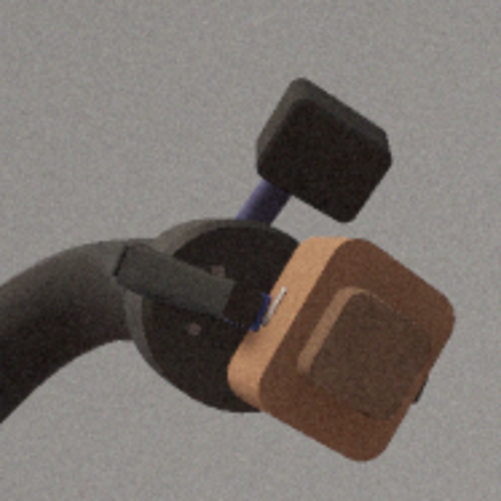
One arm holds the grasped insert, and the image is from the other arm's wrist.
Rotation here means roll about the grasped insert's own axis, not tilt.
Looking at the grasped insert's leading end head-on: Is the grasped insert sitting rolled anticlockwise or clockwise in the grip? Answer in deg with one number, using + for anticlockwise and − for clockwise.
-7
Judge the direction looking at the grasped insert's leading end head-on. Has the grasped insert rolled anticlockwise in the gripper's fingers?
no
